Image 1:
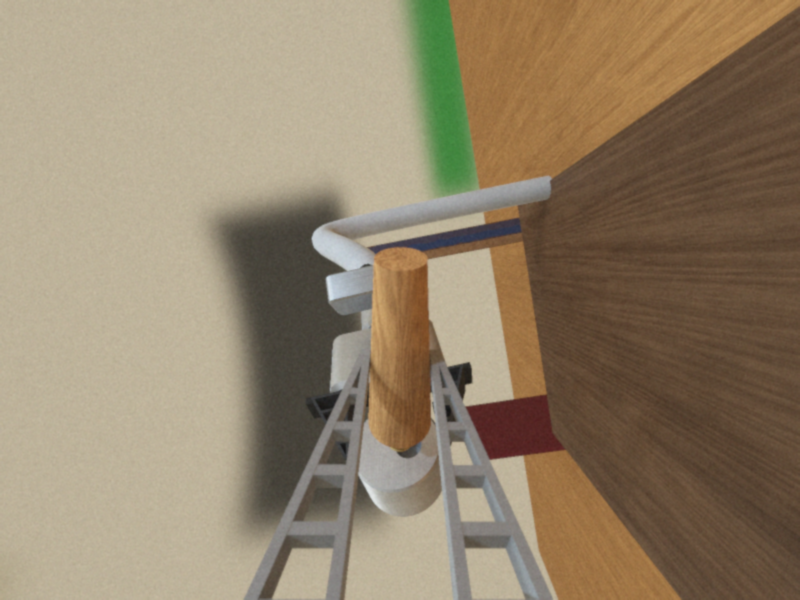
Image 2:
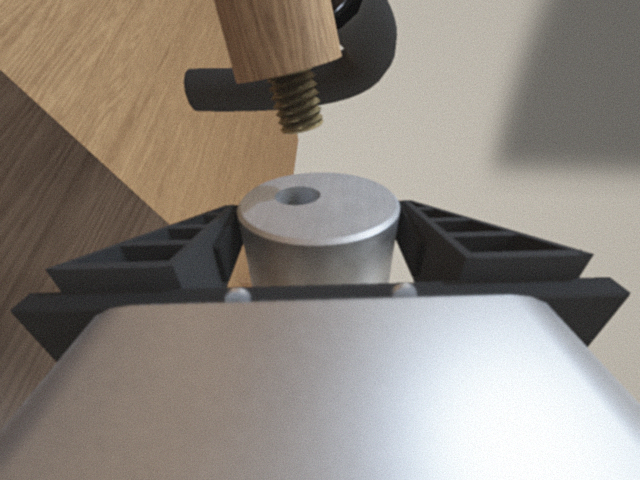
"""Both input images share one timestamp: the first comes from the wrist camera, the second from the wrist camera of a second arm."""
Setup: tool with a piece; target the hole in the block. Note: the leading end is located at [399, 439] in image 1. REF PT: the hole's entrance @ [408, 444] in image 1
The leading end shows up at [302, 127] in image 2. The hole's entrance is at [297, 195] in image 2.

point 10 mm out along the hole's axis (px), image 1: [405, 436]
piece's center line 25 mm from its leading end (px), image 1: [399, 410]
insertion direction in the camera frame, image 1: [0.17, 0.79, 0.59]
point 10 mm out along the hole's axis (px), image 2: [295, 168]
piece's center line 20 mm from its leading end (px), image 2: [286, 61]
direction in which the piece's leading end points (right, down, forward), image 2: [0.21, 0.79, 0.58]
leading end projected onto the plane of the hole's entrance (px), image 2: [305, 186]
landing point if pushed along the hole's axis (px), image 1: [406, 458]
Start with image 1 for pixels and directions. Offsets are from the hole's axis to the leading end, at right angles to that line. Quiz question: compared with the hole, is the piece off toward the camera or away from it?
Toward it
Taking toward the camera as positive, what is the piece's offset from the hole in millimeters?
7.8 mm
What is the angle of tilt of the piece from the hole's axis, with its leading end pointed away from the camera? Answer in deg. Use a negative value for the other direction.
-1
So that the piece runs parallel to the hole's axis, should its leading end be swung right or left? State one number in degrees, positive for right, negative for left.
11
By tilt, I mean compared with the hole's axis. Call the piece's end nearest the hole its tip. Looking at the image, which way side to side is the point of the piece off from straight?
Left
